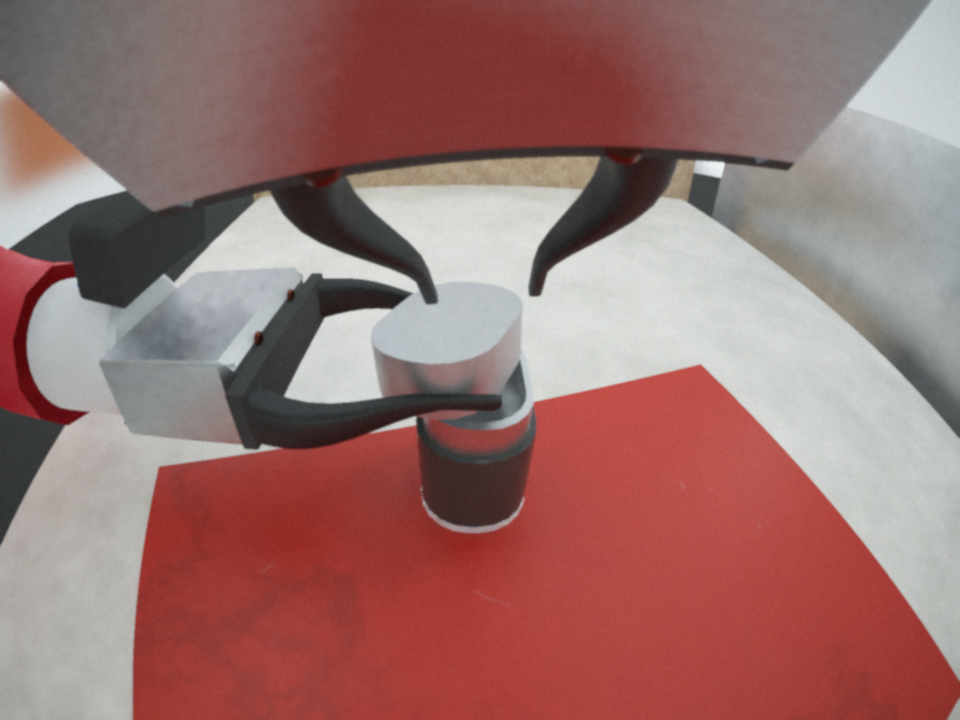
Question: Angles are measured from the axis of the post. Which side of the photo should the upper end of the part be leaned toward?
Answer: The right.

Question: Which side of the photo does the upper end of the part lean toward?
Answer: The left.

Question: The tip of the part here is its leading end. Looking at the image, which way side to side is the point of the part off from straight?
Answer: Right

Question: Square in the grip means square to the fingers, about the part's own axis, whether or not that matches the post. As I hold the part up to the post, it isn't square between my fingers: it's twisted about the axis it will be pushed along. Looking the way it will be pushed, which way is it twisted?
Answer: Clockwise

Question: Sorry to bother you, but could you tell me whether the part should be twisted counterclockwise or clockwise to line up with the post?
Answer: Counterclockwise

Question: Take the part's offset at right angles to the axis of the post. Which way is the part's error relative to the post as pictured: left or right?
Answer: Left

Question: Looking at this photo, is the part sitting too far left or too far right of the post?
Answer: It's sitting too far left.

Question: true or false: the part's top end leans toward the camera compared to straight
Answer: false

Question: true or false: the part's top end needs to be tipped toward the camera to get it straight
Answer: true
